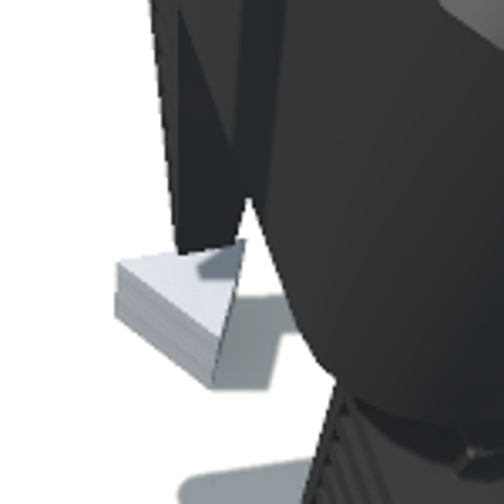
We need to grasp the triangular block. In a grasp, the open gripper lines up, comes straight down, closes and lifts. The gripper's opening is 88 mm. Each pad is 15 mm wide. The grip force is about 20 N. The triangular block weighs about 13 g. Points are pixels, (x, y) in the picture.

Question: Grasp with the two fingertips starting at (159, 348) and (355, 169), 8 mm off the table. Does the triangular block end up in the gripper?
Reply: Yes.
